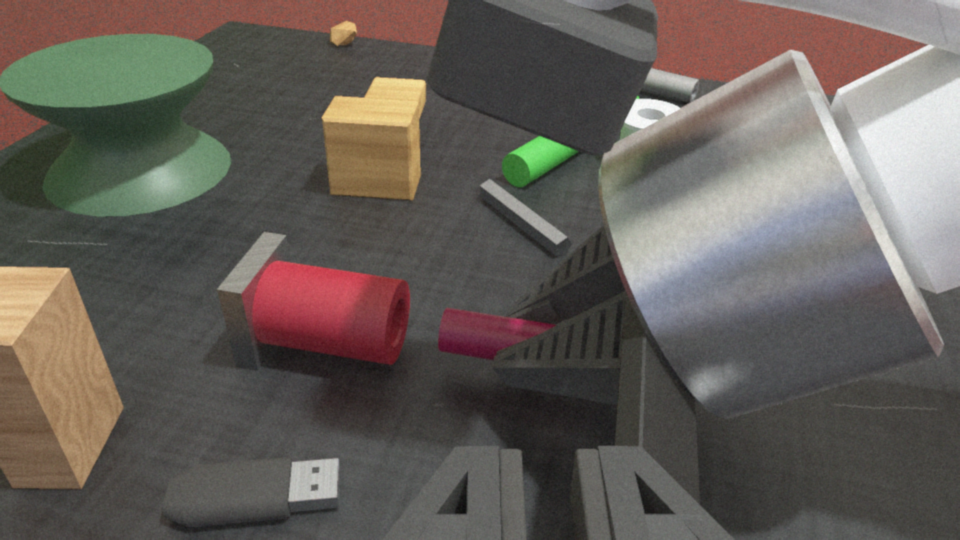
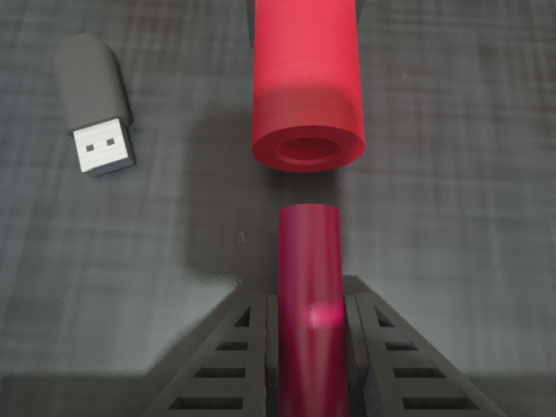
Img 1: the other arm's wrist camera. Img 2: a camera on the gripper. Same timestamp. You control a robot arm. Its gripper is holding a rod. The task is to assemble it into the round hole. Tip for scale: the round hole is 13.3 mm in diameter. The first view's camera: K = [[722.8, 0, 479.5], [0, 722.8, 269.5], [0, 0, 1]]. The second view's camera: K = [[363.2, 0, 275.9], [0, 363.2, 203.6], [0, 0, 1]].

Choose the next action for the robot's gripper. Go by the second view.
It's lined up and straight, so slide it straight in.
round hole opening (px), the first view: [397, 322]
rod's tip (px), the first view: [443, 329]
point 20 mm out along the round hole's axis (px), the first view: [463, 332]
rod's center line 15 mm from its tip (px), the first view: [493, 337]
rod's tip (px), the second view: [308, 212]
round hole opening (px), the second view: [307, 152]
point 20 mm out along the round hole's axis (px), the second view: [309, 239]
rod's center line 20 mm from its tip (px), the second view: [310, 308]
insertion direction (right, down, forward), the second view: [0.00, -0.96, 0.28]
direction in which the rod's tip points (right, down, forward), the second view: [0.01, -0.96, 0.28]
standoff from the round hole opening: 14.0 mm
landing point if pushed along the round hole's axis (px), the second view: [307, 152]
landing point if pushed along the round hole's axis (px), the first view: [397, 322]
